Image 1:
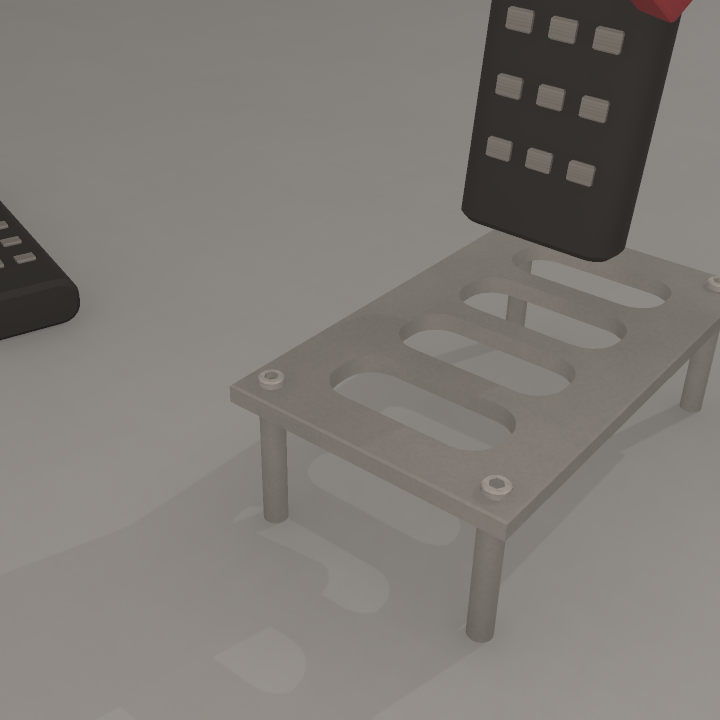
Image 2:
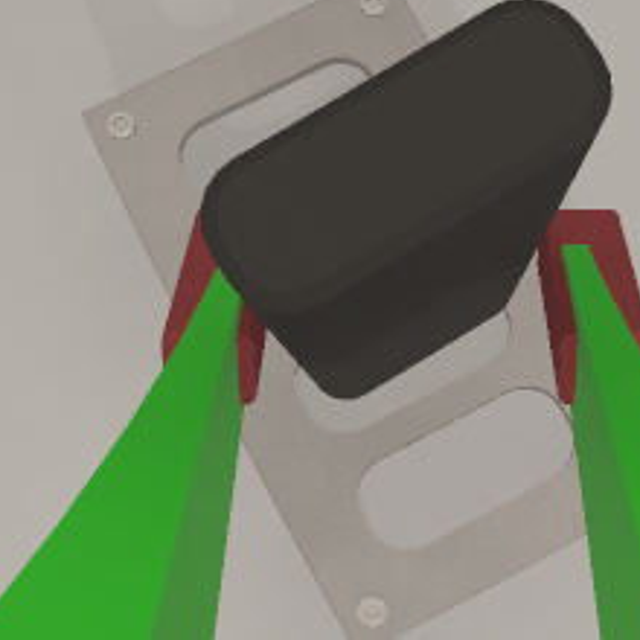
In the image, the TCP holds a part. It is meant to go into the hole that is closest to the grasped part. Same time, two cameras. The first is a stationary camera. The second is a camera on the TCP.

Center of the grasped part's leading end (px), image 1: x=539, y=233
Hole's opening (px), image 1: x=540, y=311
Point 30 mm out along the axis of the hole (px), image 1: x=557, y=176
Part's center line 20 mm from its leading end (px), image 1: x=558, y=137
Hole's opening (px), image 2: x=403, y=352
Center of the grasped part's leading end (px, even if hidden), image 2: x=407, y=319
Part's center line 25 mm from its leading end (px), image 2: x=408, y=299
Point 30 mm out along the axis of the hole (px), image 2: x=406, y=321
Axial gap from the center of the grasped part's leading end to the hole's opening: 18.1 mm
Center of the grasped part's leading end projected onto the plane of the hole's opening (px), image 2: x=405, y=338
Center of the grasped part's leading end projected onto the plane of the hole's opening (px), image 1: x=530, y=312
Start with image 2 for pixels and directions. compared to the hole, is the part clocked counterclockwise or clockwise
counterclockwise
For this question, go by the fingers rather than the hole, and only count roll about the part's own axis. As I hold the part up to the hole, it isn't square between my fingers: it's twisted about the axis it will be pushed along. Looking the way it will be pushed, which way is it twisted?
Counterclockwise
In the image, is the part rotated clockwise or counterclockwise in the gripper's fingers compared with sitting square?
counterclockwise
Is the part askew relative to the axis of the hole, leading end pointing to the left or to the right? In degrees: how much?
1° right
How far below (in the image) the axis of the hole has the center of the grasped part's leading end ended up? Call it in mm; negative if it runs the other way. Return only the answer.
-2.3
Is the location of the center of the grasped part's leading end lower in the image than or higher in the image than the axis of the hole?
Higher
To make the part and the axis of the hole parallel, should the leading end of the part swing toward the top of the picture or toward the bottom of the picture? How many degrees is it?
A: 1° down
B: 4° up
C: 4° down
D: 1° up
C
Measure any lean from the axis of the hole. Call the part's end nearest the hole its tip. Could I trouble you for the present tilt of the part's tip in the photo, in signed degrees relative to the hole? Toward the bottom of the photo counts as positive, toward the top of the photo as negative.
-4°
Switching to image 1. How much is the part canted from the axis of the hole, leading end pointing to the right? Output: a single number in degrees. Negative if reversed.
-4
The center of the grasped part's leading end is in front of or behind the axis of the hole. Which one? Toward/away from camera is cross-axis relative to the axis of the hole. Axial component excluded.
In front
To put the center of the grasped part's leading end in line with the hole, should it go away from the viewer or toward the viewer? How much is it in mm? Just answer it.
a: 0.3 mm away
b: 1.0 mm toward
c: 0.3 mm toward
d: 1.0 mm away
d
